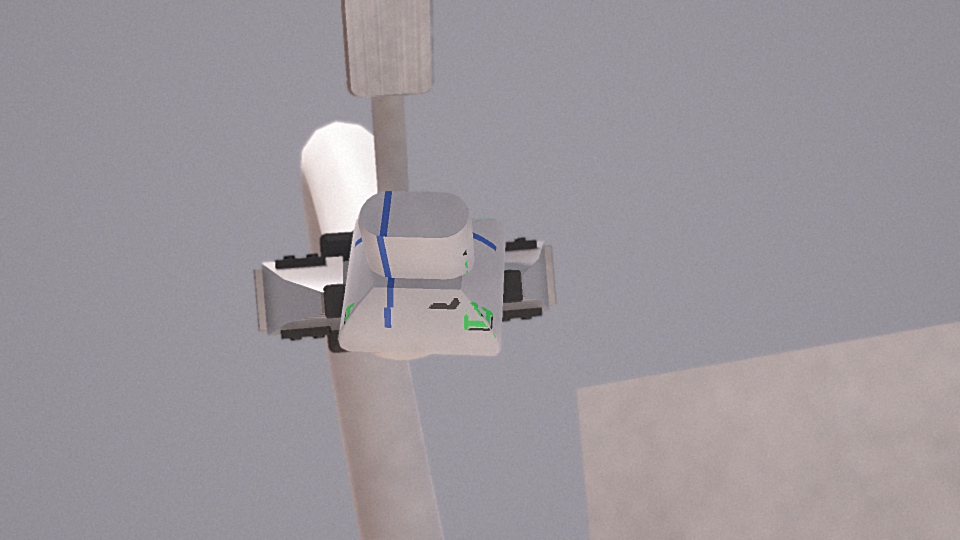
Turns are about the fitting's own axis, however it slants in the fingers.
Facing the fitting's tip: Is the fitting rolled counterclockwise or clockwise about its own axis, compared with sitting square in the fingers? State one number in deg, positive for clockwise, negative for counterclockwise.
+11
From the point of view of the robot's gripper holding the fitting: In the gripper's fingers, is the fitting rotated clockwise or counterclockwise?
counterclockwise
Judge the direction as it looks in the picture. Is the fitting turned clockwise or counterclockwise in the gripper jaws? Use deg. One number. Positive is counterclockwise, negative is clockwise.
-11
